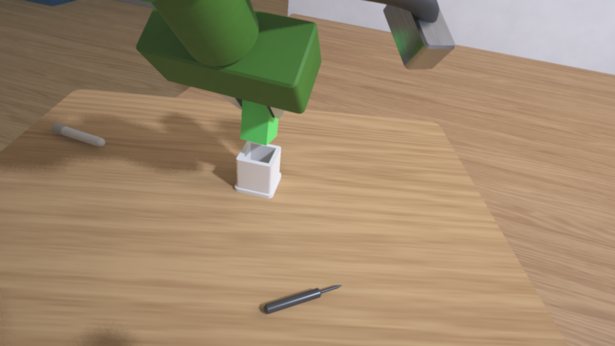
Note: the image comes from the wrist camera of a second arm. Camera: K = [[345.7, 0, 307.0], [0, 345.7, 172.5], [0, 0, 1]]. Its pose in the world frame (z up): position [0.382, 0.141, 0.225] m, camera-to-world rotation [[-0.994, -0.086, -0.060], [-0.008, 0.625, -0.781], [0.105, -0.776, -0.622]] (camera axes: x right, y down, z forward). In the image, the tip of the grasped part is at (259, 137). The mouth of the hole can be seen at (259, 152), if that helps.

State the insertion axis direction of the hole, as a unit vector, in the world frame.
[0.00, 0.00, -1.00]

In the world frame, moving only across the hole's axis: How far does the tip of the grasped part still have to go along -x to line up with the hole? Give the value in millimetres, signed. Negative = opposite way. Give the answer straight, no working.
0

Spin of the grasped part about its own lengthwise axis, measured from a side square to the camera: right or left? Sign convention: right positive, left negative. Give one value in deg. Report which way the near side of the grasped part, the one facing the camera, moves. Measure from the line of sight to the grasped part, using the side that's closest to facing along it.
-22

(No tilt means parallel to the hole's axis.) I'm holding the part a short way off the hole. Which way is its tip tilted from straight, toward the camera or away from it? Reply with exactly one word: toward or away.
toward

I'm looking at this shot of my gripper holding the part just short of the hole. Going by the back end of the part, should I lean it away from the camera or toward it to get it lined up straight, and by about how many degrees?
Toward the camera, 9°

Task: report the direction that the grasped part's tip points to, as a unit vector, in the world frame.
[0.03, 0.16, -0.99]

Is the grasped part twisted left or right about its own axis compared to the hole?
left

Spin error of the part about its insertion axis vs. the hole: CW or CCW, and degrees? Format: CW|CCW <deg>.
CW 7
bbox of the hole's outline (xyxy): [241, 142, 276, 163]
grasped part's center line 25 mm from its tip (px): (261, 110)
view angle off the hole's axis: 54 degrees
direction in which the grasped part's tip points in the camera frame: [-0.14, 0.87, 0.48]
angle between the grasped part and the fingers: 49 degrees
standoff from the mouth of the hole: 18 mm
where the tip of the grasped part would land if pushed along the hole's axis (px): (258, 154)
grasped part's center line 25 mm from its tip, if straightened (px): (259, 112)
